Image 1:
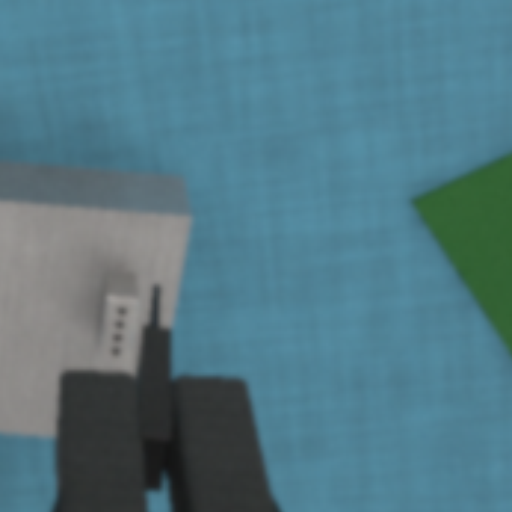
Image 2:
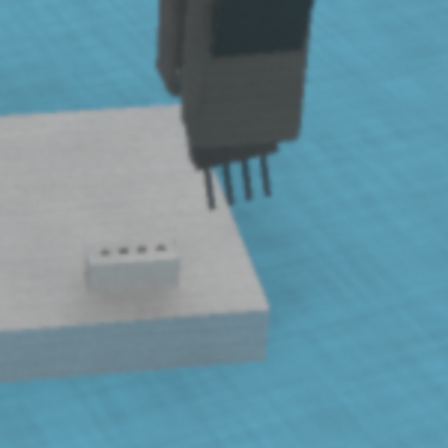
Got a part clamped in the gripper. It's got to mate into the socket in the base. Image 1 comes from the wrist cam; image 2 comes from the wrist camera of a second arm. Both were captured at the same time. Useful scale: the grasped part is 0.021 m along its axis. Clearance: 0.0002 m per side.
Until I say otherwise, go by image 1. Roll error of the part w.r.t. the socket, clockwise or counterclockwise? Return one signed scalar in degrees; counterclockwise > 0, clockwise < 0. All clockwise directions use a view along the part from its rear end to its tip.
3
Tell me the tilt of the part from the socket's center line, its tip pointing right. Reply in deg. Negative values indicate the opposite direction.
7
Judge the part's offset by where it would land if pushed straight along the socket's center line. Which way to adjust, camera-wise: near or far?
Far.
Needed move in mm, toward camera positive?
-12.9 mm
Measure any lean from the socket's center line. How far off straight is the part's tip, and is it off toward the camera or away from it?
8°, toward the camera
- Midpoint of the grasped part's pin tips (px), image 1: (154, 305)
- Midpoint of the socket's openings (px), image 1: (118, 332)
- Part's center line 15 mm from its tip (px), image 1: (151, 416)
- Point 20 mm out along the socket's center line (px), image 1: (129, 460)
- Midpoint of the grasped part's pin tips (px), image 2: (240, 201)
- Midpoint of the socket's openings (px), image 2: (132, 249)
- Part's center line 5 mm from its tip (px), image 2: (235, 168)
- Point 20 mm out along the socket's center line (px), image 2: (138, 122)
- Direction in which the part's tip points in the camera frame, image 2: [0.16, 0.87, 0.47]
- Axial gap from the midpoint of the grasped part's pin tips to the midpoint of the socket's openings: 8.3 mm
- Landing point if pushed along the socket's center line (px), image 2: (235, 252)
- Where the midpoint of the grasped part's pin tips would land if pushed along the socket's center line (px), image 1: (147, 259)
